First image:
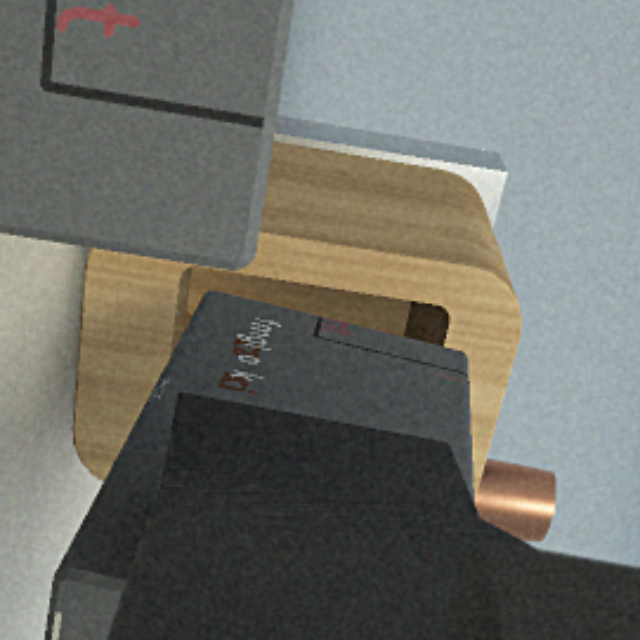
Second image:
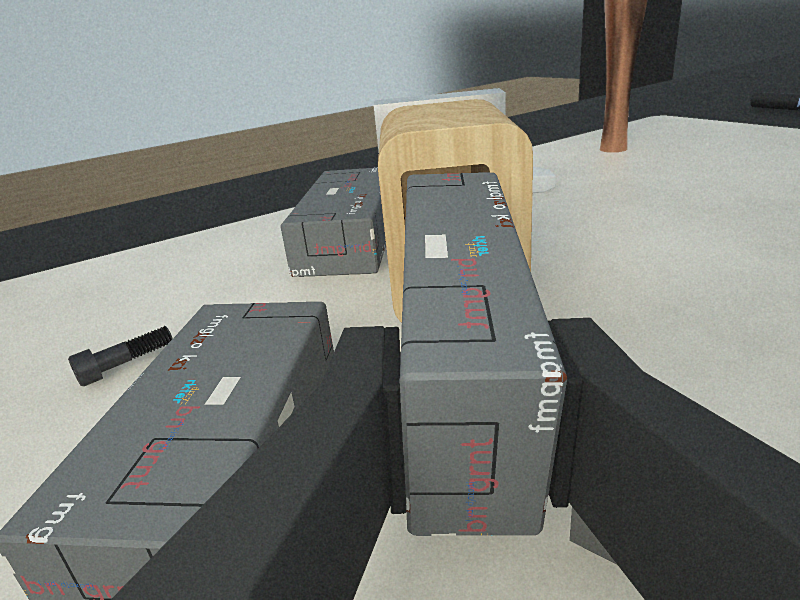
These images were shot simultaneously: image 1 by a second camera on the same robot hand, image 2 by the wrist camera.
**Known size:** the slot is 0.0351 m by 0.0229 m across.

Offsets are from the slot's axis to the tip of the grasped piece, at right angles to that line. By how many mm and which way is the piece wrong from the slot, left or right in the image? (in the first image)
2.0 mm right
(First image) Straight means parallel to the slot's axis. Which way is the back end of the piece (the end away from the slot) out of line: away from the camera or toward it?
Toward it
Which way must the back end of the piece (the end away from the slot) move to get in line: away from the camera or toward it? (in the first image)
Away from the camera
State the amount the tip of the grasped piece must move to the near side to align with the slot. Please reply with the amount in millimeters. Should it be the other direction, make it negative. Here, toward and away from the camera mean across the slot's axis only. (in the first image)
0.4
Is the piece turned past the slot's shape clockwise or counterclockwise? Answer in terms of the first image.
clockwise
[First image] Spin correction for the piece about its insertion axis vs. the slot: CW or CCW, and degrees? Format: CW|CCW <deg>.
CCW 3
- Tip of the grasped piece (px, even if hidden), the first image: [318, 398]
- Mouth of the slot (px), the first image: [303, 368]
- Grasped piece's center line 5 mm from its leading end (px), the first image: [315, 413]
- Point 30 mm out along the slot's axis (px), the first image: [300, 475]
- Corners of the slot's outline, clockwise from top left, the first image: [181, 263], [453, 307], [414, 464], [161, 426]
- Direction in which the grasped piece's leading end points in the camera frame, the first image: [0.12, -0.51, 0.85]
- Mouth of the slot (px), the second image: [448, 232]
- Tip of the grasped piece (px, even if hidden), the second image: [451, 236]
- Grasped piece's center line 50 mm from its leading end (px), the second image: [466, 361]
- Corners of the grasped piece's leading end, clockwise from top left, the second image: [409, 176], [494, 174], [488, 289], [413, 291]
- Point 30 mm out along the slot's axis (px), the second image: [460, 279]
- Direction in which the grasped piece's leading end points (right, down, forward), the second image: [0.02, -0.54, 0.84]
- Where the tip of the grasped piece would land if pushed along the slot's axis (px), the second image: [448, 225]
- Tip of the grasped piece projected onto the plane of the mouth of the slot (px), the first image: [318, 371]
